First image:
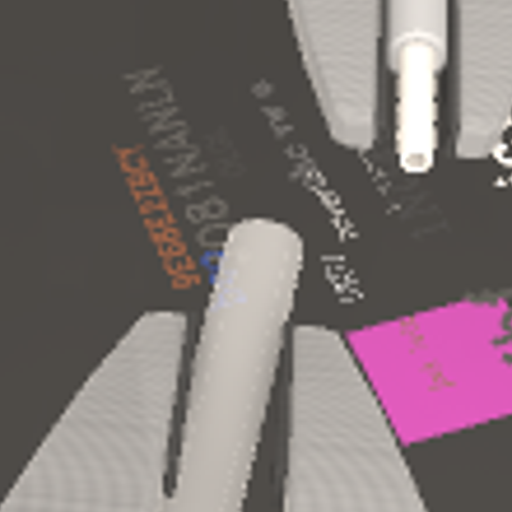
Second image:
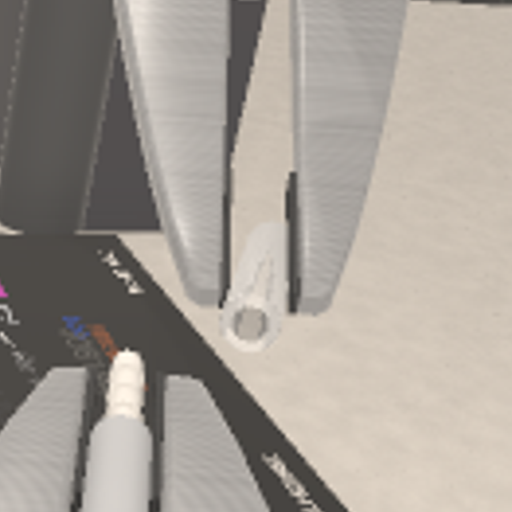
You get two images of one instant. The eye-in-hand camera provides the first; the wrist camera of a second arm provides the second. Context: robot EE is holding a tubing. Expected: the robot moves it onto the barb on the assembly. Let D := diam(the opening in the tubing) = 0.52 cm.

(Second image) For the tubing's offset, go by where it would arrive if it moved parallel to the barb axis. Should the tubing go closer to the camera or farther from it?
Closer
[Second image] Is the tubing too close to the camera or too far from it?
Too far
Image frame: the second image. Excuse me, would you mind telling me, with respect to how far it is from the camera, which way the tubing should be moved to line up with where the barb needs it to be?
Nearer the camera
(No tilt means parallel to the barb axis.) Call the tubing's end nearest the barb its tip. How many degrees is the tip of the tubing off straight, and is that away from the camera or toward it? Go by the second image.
10°, toward the camera
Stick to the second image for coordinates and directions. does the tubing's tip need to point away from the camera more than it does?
yes
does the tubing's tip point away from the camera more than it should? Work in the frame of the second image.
no
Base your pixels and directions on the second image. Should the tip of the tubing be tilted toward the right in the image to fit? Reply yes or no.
yes
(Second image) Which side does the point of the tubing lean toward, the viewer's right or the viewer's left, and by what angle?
The viewer's left, 7°
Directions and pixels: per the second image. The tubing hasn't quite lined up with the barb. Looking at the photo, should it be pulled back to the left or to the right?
It should be pulled back to the left.
